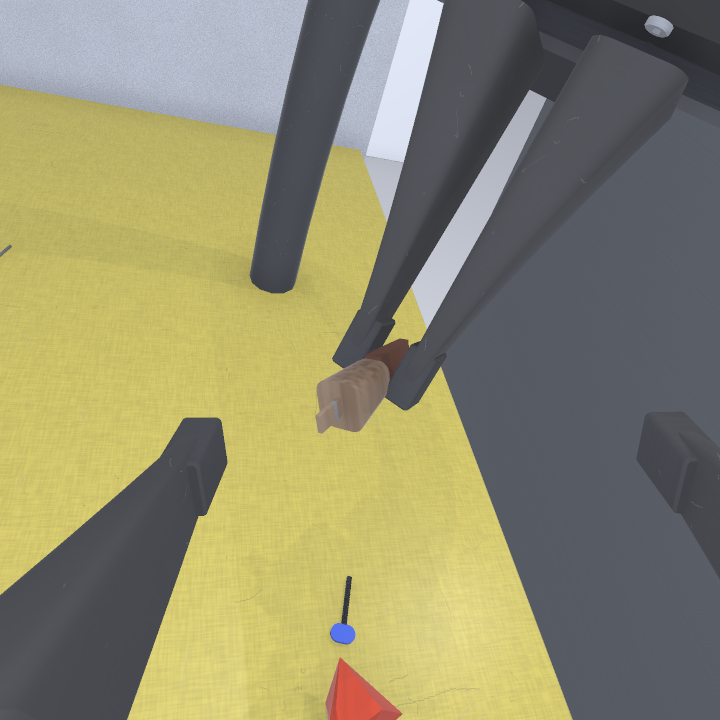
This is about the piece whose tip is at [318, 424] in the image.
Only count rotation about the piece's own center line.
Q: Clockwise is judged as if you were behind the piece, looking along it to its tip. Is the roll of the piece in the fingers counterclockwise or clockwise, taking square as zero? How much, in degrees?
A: 27° clockwise
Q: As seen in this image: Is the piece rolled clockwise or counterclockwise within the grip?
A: counterclockwise
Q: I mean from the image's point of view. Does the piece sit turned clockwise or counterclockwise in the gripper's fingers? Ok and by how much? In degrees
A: 27° counterclockwise
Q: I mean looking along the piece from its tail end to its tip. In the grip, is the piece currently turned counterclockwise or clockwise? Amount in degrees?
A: 27° clockwise
